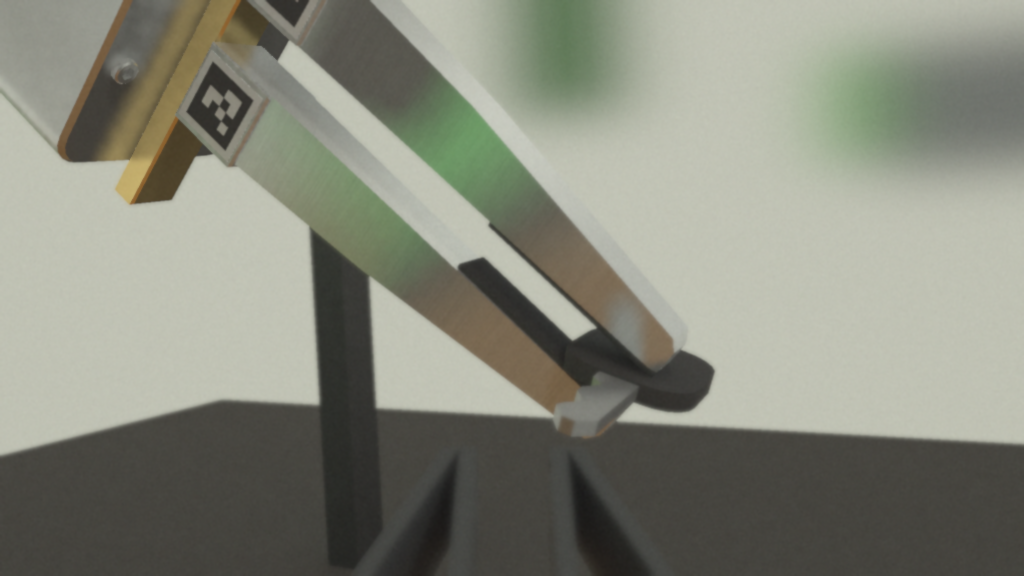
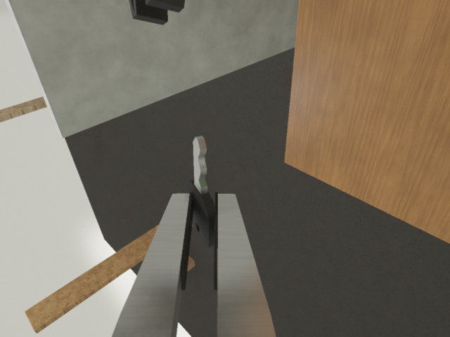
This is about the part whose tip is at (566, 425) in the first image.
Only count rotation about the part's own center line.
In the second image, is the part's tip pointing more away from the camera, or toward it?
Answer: toward
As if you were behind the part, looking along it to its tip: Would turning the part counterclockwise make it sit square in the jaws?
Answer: yes
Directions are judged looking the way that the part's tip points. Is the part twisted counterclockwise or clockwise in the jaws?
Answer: clockwise
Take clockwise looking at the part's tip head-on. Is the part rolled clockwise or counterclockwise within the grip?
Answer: counterclockwise
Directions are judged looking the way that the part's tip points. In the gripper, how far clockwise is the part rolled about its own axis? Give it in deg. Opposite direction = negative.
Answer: 24.3
